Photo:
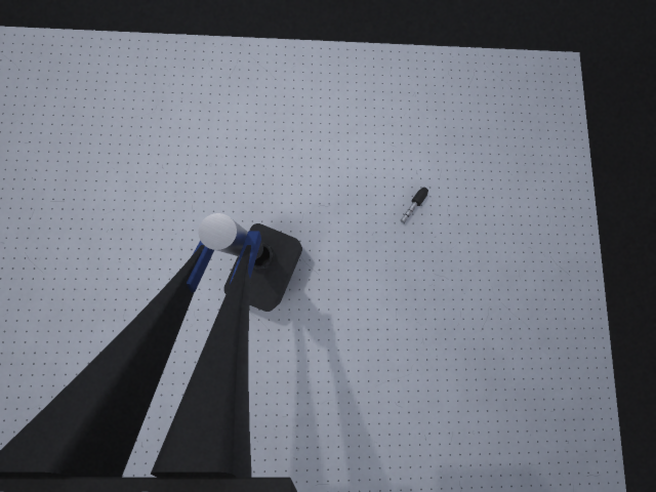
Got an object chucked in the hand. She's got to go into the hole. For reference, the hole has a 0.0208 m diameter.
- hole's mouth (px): x=258, y=255
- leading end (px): x=252, y=249
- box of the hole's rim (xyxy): [247, 244, 269, 265]
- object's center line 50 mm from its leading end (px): x=239, y=242
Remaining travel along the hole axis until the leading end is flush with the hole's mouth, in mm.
Unclear when looking along the axis: about 11 to 40 mm. A look from the side would settle it.
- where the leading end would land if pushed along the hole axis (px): x=258, y=251
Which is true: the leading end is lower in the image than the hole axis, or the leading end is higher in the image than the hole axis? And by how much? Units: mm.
higher, 4 mm
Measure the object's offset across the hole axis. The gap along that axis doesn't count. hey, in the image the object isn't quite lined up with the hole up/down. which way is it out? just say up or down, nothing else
up
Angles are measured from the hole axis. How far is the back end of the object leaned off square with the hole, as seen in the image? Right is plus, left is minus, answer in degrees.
2.9°
